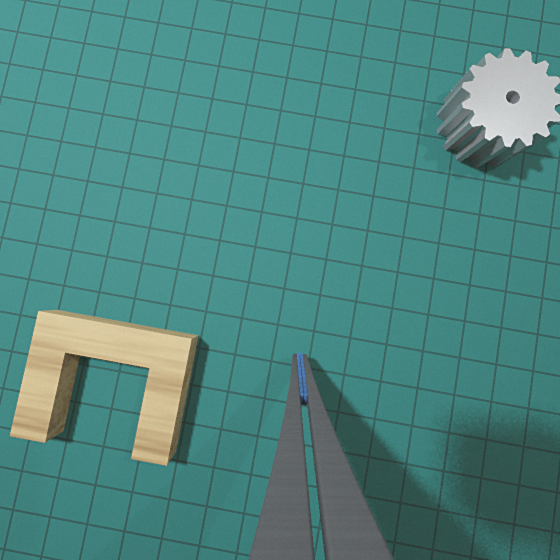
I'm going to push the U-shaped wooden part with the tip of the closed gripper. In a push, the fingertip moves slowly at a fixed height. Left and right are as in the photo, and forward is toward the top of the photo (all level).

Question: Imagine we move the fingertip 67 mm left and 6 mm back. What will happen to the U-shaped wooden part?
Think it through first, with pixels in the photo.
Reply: The push goes from (299, 357) to (168, 369).
In the photo, it goes mostly left.
The center of mass is at (111, 372).
The push's line passes through the center of mass.
Pushing left, through the center of mass, slides it with almost no turn.
Answer: It slides along with almost no turn.
